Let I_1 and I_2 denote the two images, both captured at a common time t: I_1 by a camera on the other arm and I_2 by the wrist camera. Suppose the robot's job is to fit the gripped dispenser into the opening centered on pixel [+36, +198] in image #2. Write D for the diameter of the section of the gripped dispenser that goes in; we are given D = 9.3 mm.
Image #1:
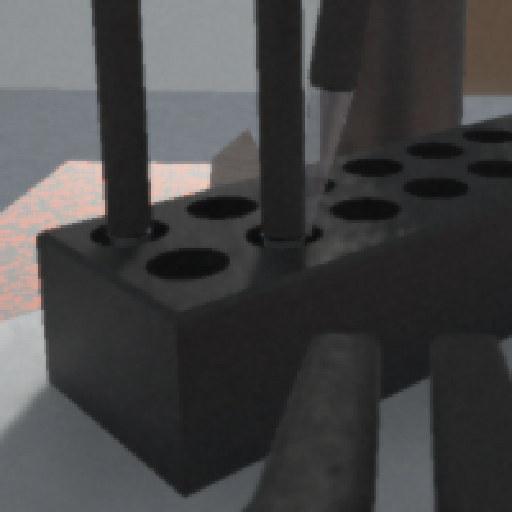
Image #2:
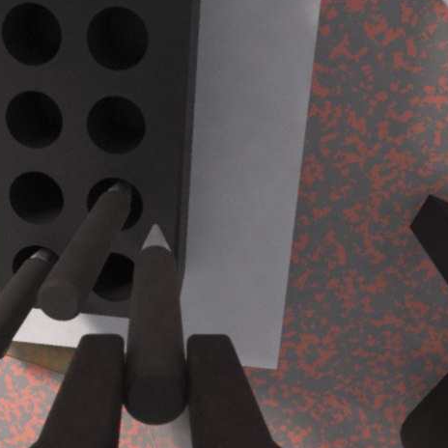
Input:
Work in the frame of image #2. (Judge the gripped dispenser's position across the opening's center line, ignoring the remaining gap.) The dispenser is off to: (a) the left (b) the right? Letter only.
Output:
b

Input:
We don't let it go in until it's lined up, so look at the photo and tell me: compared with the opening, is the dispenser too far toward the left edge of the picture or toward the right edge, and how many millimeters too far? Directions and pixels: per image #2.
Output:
Toward the right edge, 37 mm

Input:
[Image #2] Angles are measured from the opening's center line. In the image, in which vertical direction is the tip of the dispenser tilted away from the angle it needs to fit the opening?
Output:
Down

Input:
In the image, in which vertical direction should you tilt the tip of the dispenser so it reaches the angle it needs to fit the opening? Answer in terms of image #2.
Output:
Up

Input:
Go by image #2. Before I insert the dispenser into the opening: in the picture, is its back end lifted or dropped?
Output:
Lifted

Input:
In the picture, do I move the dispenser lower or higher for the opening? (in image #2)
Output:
Move it higher in the picture.

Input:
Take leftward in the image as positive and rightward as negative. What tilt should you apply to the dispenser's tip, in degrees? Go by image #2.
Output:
-7.6°

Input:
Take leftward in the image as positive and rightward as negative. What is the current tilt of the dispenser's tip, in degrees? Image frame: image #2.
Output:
7.6°
